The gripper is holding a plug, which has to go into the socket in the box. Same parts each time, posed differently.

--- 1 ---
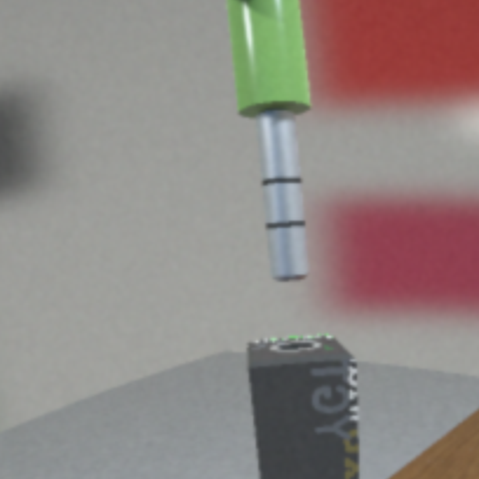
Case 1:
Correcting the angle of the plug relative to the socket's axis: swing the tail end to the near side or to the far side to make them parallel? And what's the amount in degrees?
0°

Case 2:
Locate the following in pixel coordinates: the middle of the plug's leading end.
[290, 280]

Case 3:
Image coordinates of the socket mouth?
[295, 346]

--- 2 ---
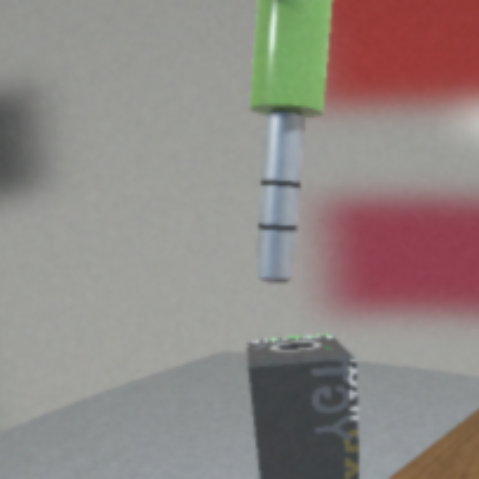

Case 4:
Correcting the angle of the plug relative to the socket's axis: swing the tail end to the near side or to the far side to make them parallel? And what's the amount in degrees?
Far side, 4°

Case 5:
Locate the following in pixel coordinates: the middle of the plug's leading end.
[274, 281]

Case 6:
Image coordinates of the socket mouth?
[295, 346]

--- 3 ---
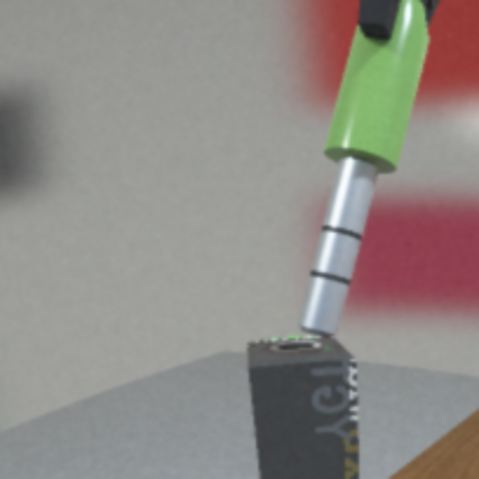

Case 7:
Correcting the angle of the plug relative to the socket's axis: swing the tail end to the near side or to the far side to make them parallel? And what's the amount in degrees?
Near side, 7°

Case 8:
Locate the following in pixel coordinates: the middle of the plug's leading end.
[315, 334]

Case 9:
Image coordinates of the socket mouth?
[295, 346]

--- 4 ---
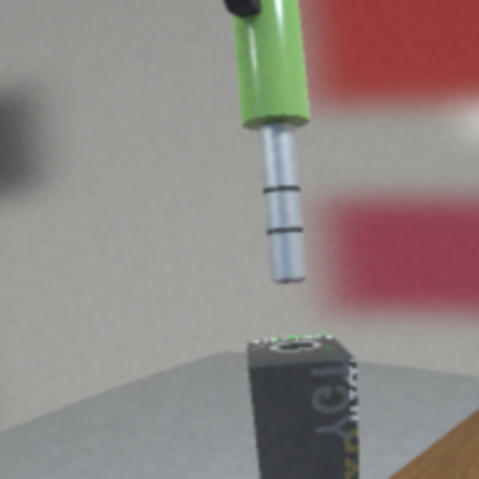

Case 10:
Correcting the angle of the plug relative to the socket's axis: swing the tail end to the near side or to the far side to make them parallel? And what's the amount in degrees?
Near side, 2°

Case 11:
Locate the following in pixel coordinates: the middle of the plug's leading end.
[288, 283]

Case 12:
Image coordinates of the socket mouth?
[295, 346]

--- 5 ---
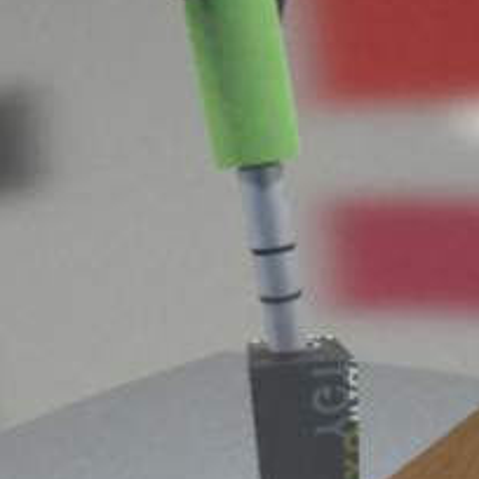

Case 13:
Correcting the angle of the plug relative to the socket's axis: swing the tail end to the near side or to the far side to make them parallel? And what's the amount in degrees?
Far side, 14°

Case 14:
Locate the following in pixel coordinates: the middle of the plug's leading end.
[288, 349]

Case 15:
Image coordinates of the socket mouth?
[295, 346]

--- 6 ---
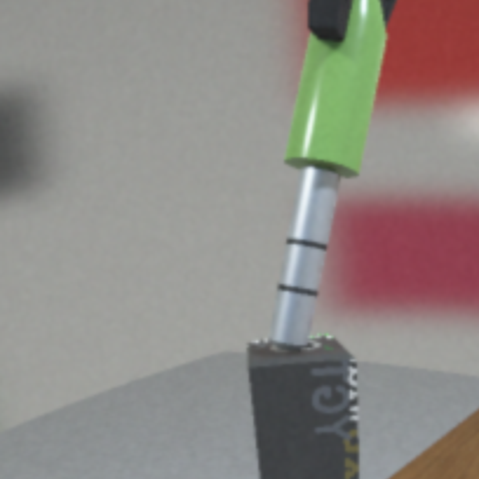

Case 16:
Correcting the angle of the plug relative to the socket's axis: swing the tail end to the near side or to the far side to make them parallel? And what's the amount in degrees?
Near side, 3°

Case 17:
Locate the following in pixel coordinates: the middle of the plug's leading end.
[287, 347]

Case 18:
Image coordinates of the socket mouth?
[295, 346]

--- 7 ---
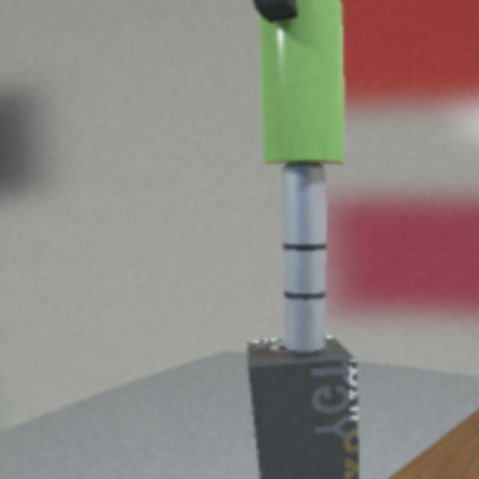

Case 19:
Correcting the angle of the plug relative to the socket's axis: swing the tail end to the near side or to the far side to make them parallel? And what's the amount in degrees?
Far side, 5°

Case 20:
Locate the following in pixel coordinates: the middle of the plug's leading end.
[304, 351]

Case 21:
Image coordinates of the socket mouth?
[295, 346]

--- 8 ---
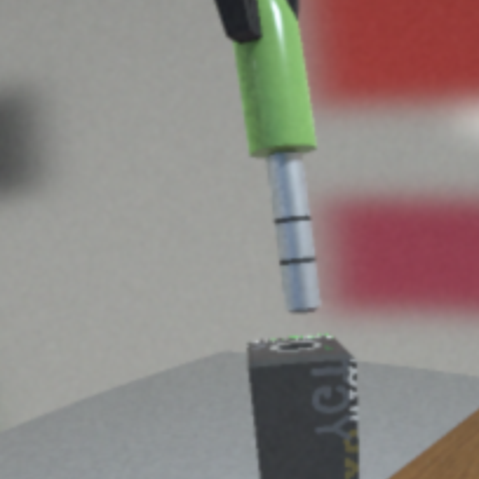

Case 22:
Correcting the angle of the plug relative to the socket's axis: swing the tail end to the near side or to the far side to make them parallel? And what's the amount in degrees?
Near side, 1°

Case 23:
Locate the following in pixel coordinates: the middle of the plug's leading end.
[303, 312]

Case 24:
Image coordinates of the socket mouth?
[295, 346]
